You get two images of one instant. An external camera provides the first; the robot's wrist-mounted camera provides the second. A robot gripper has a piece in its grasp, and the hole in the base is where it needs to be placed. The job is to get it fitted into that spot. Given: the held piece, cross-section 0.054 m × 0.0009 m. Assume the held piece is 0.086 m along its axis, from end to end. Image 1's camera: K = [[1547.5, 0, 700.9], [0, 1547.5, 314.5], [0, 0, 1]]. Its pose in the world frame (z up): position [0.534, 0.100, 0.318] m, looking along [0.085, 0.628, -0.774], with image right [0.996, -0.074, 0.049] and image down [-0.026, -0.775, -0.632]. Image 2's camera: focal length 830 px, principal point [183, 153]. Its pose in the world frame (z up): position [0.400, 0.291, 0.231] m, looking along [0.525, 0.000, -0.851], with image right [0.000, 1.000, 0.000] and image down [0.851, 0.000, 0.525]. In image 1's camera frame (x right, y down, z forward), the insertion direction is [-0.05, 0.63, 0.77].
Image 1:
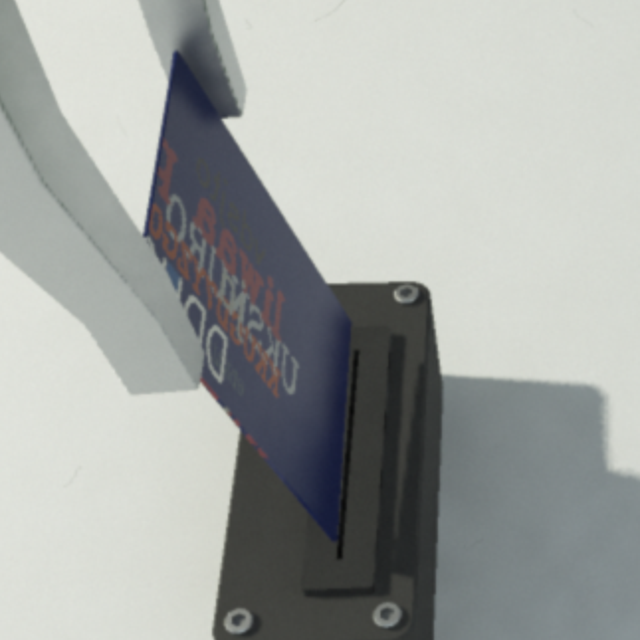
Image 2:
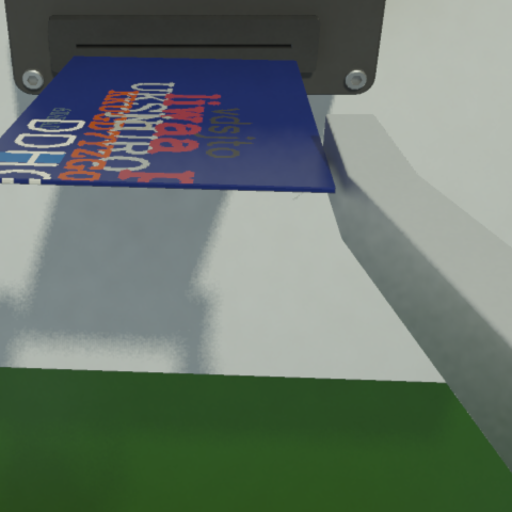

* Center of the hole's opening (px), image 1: [348, 449]
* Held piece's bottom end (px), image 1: [343, 427]
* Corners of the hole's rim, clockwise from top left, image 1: [353, 353], [359, 353], [342, 555], [336, 555]
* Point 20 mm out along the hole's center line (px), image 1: [336, 394]
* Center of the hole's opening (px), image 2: [184, 46]
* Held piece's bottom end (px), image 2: [184, 59]
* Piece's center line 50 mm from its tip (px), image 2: [167, 116]
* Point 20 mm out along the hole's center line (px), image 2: [184, 82]
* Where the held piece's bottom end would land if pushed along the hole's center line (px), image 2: [184, 46]
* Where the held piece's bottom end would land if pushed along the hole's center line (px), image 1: [347, 449]
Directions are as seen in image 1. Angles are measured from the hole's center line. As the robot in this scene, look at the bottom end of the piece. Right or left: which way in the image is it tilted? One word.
right
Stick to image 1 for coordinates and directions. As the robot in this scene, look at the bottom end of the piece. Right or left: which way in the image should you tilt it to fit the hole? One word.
left
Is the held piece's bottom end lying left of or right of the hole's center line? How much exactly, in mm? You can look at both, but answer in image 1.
Left, 0.1 mm
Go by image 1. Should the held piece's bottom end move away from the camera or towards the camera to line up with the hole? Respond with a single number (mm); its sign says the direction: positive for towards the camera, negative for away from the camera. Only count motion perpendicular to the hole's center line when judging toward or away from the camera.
0.1
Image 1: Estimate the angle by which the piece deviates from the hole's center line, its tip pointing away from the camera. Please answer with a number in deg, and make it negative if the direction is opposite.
0
